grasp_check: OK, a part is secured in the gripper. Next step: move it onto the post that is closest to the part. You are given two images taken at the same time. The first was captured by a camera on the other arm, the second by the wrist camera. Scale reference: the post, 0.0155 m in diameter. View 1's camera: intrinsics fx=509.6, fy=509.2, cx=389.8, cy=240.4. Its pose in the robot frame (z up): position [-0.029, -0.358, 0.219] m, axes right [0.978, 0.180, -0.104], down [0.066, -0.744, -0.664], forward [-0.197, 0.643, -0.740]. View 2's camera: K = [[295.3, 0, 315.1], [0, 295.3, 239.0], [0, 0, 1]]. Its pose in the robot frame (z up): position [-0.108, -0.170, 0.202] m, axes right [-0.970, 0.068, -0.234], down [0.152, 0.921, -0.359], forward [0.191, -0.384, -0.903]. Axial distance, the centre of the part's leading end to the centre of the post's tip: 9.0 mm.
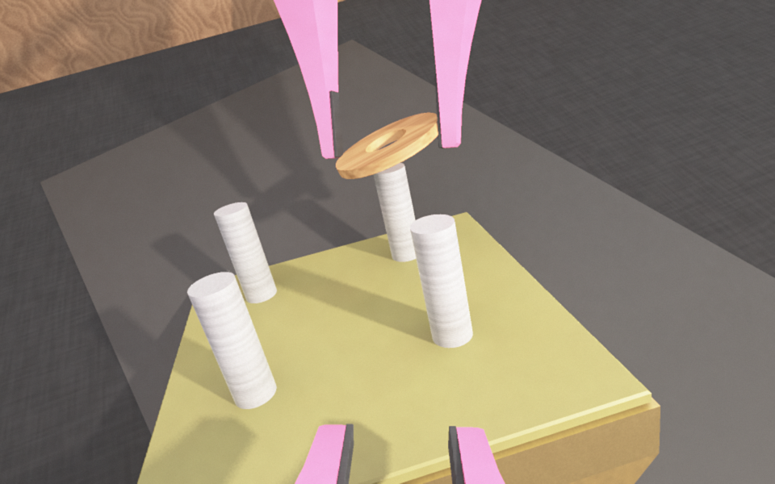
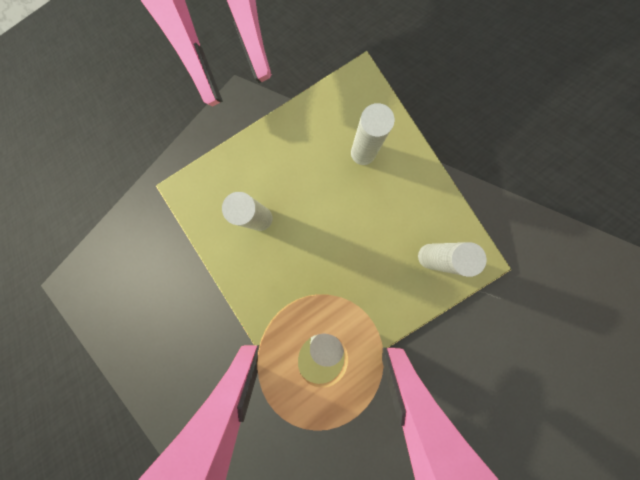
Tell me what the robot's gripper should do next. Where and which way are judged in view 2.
Swing the part's rear end 13 degrees left and 7 degrees farther from the camera, pivoting on its leading end. Move the part 2.7 mm right. Then guide it straight on.
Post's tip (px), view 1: (388, 168)
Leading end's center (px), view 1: (390, 149)
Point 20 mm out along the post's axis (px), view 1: (379, 127)
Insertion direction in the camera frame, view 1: [0.20, 0.89, 0.42]
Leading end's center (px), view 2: (320, 357)
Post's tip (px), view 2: (326, 349)
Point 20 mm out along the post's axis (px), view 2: (327, 367)
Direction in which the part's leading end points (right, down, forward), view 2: [-0.19, 0.14, 0.97]
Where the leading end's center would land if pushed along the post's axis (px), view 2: (321, 350)
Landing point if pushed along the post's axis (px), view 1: (393, 167)

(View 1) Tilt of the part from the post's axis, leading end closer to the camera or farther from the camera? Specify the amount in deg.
1 degree farther

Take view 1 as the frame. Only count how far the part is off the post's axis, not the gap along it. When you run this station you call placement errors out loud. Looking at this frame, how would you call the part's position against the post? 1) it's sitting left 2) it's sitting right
2
